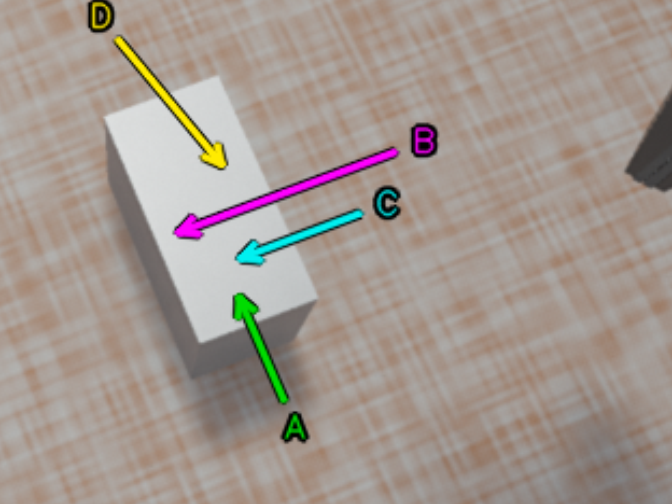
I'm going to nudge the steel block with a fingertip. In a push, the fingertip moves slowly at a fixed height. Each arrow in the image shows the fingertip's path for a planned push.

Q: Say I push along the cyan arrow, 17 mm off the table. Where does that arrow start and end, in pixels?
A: From (359, 213) to (241, 258)

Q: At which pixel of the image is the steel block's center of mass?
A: (203, 234)

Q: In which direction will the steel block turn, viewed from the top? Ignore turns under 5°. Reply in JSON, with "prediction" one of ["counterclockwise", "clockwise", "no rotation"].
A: {"prediction": "clockwise"}
